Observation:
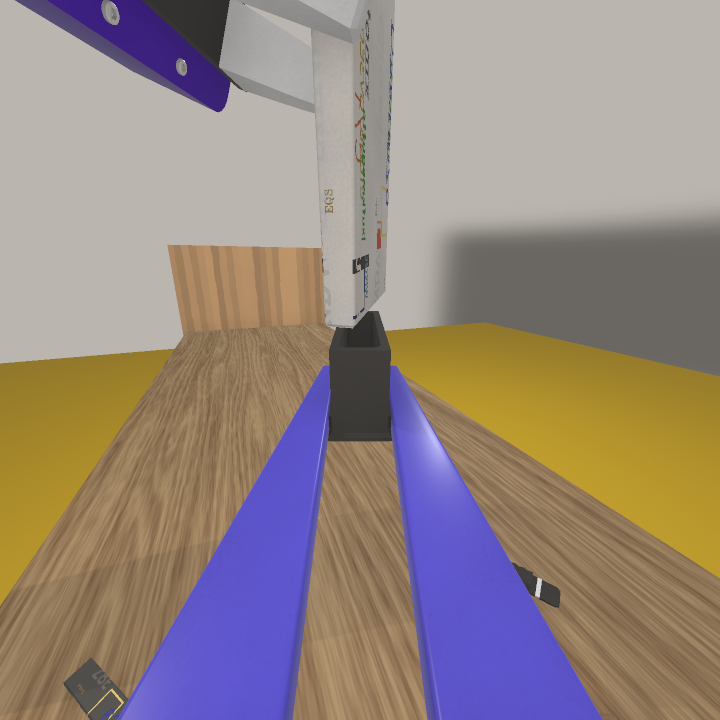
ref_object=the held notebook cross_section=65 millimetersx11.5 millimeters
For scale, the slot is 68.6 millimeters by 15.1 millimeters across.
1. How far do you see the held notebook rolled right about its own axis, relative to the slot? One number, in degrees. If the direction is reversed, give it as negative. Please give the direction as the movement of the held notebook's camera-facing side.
-14

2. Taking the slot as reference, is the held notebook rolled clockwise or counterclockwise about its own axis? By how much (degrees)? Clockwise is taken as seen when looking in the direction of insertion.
clockwise, 14°

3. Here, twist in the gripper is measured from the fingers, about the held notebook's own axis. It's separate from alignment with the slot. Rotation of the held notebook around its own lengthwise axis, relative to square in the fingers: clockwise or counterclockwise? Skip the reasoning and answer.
clockwise

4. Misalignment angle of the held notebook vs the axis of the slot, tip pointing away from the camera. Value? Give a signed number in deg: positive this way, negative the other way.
4

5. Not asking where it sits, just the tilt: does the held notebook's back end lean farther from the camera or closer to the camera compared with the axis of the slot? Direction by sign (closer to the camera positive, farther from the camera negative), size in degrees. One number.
4
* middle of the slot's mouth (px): [359, 325]
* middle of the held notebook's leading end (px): [361, 306]
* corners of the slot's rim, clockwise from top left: [346, 312], [373, 312], [381, 347], [338, 347]
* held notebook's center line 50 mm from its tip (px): [361, 178]
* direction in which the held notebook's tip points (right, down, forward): [0.00, 0.91, 0.41]
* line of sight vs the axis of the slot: 77°
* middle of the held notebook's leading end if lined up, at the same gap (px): [359, 306]
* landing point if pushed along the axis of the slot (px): [361, 326]
